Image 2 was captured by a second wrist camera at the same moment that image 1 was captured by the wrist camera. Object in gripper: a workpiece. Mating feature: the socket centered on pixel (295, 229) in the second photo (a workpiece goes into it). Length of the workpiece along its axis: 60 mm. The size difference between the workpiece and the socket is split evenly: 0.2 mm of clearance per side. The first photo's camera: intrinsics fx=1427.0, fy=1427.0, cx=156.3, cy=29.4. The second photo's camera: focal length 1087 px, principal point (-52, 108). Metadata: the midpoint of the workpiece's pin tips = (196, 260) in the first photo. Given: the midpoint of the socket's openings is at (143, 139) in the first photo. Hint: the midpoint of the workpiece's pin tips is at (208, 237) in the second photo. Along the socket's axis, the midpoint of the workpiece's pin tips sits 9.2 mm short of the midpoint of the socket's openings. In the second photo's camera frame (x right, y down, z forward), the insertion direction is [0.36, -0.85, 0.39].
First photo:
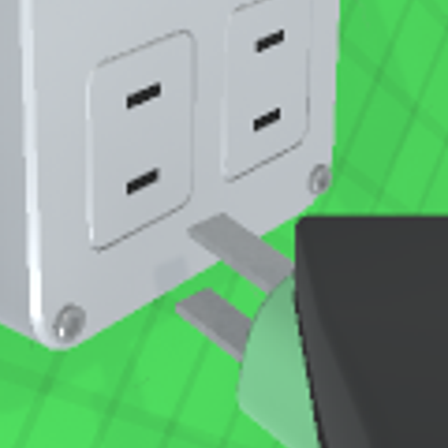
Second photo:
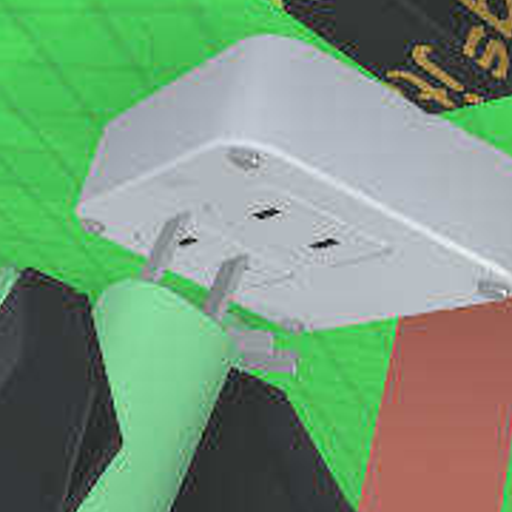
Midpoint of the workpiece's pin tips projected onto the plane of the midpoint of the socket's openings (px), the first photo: (146, 239)
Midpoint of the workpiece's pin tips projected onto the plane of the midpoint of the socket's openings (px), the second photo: (221, 192)
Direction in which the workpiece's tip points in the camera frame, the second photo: [0.48, -0.71, 0.51]
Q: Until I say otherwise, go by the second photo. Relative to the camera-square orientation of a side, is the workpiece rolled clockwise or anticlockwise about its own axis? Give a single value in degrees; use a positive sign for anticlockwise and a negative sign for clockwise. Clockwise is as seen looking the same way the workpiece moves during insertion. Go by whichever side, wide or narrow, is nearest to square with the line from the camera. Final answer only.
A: -22.4
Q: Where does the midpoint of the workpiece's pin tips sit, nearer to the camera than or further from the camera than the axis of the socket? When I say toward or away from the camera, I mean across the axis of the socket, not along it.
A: Nearer
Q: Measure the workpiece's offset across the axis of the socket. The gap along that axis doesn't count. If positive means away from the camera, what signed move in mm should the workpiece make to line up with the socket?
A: +6.9 mm
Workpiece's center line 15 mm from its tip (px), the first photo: (276, 320)
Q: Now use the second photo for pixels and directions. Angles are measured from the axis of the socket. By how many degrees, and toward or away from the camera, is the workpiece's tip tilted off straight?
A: 10.2 degrees, away from the camera.
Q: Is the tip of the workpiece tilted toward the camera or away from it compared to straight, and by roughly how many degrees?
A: Away from the camera, 10.2°
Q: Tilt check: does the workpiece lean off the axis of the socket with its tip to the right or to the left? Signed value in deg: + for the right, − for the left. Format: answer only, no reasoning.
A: 6.7
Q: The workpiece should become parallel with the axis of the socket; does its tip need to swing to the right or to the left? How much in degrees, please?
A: Left, 6.7 deg
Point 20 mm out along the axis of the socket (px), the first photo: (260, 180)
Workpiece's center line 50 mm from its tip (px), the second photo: (89, 490)
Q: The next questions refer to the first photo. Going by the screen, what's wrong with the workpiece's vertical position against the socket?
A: It's low
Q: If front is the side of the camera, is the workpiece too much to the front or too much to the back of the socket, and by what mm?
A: Too much to the back, 9.0 mm.
